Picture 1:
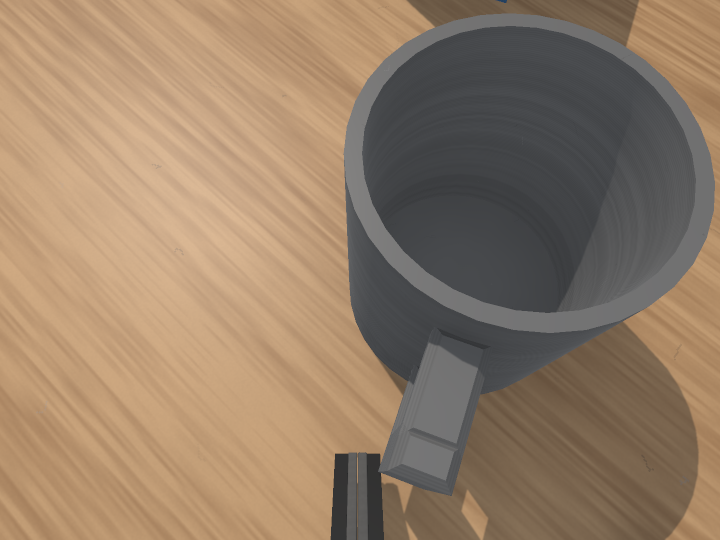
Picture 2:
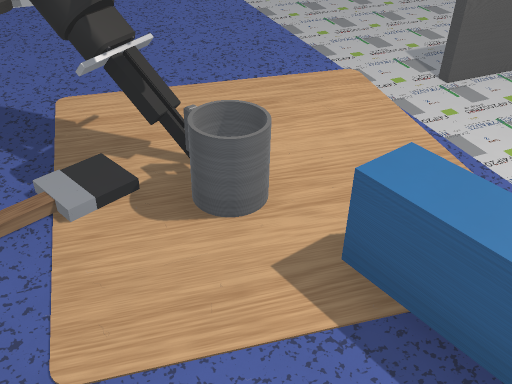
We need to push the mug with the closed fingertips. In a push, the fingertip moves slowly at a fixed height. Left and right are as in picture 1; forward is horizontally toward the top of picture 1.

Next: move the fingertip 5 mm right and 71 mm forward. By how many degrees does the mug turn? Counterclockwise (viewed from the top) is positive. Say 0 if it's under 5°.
-39

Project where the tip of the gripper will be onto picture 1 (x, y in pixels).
(372, 240)

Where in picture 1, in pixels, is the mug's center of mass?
(471, 266)
